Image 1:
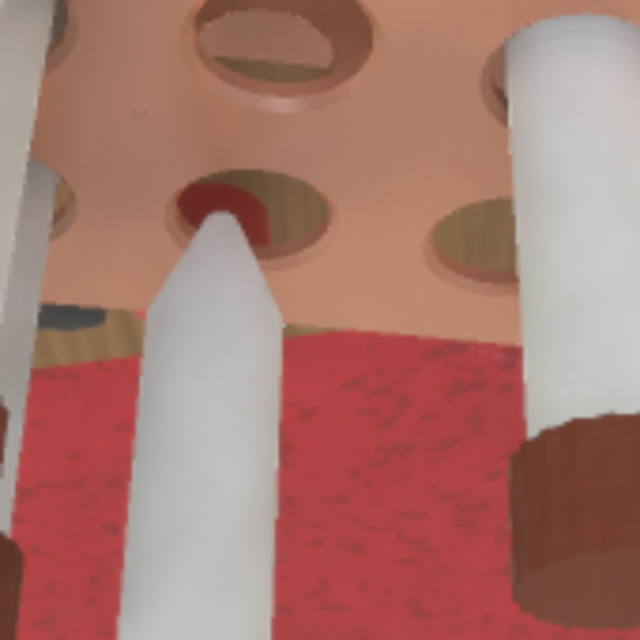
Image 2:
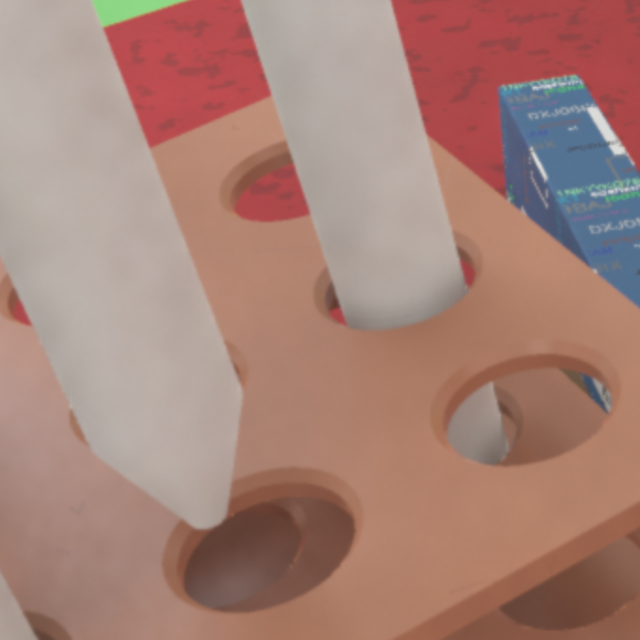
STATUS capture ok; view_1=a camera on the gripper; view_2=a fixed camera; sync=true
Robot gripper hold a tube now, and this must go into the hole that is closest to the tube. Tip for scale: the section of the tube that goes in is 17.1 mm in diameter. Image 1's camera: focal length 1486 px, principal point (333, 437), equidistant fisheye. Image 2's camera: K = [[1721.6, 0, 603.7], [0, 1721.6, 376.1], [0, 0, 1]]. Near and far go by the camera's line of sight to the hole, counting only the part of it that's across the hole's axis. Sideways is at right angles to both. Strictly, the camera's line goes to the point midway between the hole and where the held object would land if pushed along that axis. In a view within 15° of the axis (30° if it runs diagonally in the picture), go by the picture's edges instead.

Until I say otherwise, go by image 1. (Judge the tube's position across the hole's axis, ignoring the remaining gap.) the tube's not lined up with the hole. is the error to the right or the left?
to the left
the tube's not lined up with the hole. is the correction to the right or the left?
to the right
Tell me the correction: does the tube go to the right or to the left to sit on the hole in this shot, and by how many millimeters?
To the right, 4 millimeters
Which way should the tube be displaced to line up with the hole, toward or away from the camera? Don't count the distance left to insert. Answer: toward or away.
away
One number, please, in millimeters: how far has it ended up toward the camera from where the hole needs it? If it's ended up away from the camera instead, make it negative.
+4 mm
